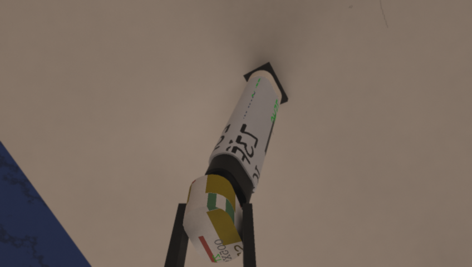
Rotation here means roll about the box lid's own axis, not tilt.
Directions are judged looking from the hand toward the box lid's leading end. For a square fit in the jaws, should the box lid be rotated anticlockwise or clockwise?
Clockwise
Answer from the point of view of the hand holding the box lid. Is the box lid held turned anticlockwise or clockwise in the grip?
Anticlockwise
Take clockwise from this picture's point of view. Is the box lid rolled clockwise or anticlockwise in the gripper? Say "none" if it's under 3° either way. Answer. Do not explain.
Anticlockwise
